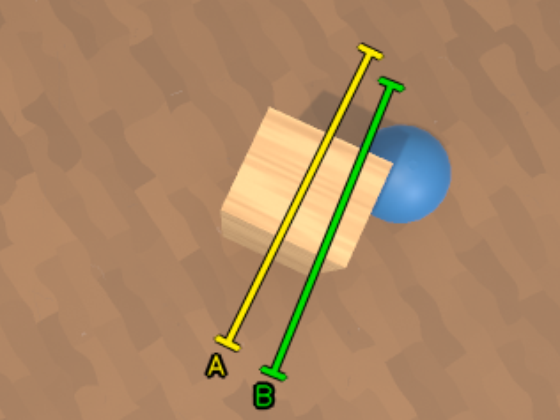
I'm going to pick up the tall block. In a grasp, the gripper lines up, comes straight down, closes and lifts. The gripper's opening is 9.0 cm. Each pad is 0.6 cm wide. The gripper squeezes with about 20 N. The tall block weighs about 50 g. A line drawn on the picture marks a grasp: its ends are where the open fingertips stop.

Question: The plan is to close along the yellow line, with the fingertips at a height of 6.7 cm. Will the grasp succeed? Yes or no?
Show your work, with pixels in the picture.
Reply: Open fingertips: (227, 343) and (370, 51)
Way in: clear.
The fingers overlap it by 1.2 cm from their tips.
Width at the pads: 2.9 cm
Once gripped, the pads press on it head-on.
Weight: about 50 g
Center of mass: (291, 206), 0.1 cm horizontally from the middle of where it's gripped
The pads can hold that.
Answer: Yes
